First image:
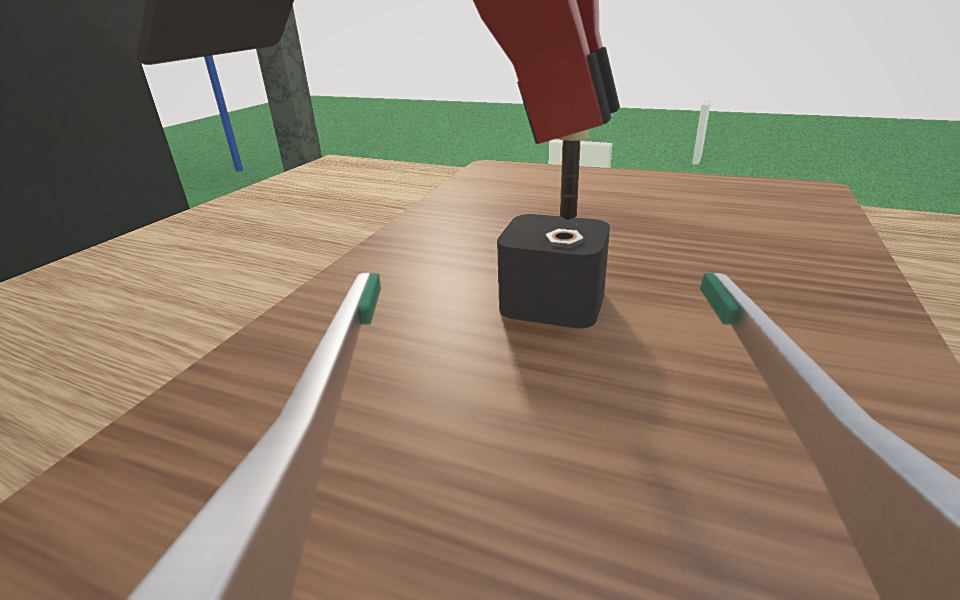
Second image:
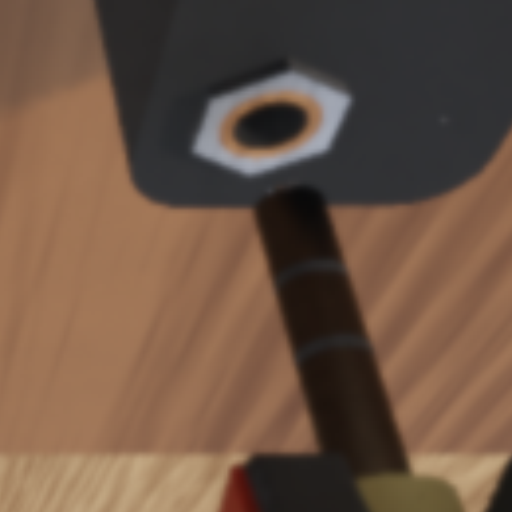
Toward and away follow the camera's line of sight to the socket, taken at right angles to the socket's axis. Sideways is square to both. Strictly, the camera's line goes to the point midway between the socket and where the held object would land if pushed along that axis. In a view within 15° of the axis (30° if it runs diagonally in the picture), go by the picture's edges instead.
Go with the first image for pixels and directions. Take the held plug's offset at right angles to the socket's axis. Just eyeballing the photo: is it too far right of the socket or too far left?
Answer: It's too far right.
